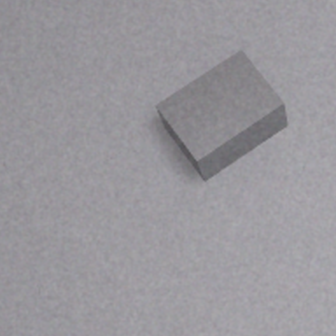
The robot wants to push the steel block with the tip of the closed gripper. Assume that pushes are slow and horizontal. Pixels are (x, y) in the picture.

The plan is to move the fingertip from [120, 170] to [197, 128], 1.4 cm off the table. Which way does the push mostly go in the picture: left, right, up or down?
right

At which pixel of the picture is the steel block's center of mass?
[223, 115]

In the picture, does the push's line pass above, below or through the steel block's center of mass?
Through it

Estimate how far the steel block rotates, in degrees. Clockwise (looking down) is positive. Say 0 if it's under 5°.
0
